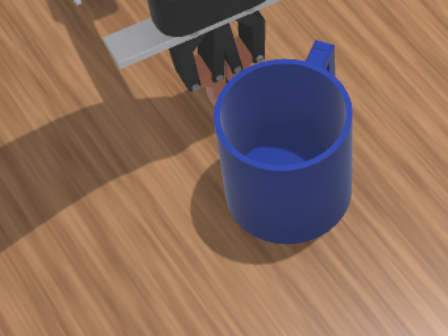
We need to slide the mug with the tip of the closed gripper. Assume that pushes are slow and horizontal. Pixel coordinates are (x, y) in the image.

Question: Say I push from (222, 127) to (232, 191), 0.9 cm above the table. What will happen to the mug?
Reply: It slides, and turns counterclockwise by about 25° (seen from above).
